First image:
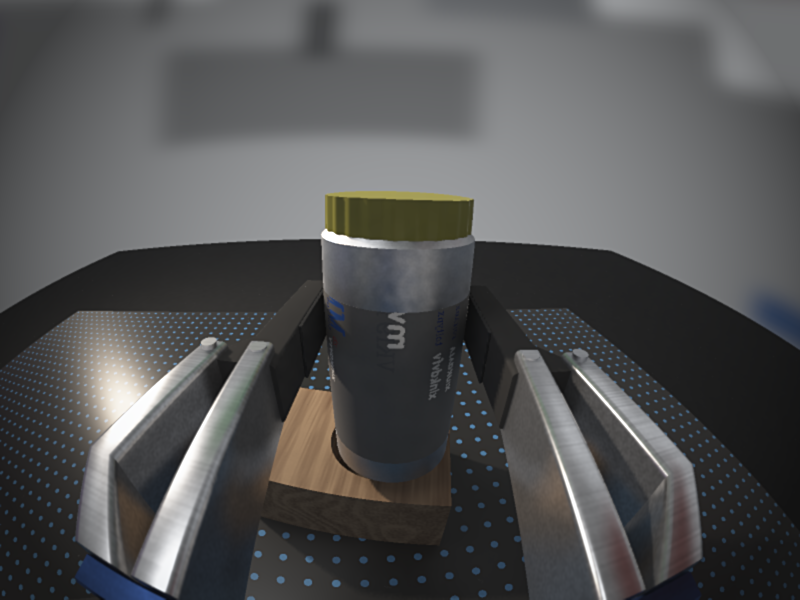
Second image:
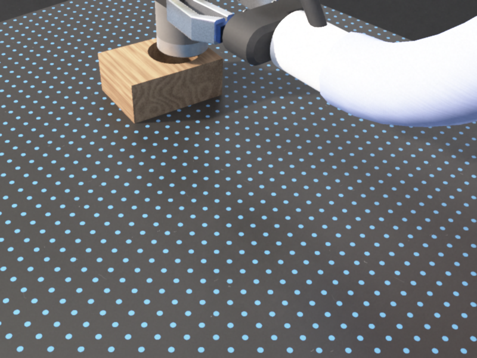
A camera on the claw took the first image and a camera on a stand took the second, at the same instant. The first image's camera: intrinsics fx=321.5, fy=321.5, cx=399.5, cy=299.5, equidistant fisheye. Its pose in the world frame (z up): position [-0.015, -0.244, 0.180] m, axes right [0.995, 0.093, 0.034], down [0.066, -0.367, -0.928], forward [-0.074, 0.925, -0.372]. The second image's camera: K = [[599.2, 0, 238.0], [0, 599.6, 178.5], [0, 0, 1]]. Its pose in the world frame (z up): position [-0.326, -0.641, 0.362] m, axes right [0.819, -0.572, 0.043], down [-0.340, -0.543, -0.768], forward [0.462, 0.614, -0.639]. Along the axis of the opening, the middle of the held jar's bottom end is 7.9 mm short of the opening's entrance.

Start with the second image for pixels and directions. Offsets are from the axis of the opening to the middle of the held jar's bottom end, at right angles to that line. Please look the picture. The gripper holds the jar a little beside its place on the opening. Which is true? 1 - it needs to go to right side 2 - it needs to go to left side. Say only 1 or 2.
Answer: 2
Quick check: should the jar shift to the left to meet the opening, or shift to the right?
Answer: It should shift to the left.
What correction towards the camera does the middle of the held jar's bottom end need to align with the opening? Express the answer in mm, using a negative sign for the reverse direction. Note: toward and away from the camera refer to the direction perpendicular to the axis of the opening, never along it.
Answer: -4.9
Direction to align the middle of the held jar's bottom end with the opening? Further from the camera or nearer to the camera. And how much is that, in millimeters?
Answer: Further, 4.9 mm
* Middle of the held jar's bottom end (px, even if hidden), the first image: (391, 442)
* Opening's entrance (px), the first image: (383, 439)
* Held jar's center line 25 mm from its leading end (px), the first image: (392, 406)
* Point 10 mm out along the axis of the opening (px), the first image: (383, 426)
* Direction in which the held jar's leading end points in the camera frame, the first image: [-0.03, 0.93, 0.37]
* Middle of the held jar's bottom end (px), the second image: (182, 46)
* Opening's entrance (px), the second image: (174, 50)
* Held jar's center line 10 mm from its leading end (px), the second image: (182, 38)
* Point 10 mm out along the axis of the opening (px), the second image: (174, 42)
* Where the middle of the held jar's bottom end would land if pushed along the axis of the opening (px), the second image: (183, 53)
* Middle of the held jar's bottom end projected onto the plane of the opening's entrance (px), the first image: (391, 452)
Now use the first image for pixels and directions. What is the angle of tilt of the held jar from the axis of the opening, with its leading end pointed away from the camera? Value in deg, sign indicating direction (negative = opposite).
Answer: 0
